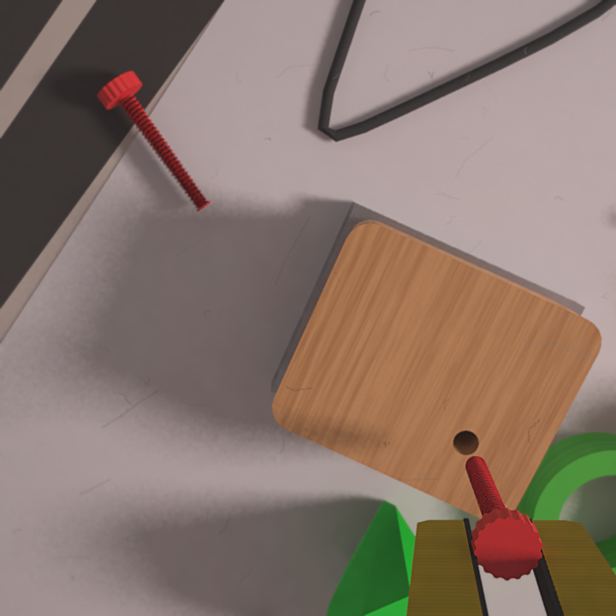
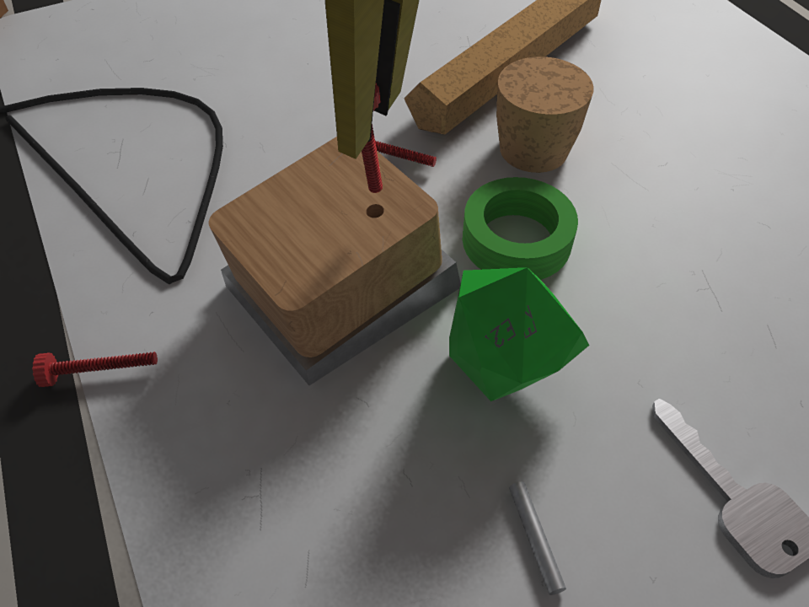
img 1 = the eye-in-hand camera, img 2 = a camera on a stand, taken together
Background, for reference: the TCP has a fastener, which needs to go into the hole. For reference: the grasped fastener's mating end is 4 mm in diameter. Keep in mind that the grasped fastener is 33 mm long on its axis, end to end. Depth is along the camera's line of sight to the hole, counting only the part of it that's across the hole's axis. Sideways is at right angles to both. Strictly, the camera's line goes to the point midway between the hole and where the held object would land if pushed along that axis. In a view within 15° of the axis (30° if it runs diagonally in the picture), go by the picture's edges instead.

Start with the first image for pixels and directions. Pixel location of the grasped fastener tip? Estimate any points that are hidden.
(475, 465)

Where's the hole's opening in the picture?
(465, 442)

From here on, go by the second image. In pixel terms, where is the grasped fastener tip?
(375, 188)

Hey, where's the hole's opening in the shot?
(375, 211)

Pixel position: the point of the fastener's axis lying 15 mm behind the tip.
(368, 147)

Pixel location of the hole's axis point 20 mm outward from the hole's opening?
(365, 159)

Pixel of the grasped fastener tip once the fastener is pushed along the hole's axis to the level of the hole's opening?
(379, 210)

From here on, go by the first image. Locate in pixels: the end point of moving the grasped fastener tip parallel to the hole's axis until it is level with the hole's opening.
(469, 448)

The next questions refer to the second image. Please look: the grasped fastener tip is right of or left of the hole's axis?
right

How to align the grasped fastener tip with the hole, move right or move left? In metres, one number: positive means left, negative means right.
+0.0013

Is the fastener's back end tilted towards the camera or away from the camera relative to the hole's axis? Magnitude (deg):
0°
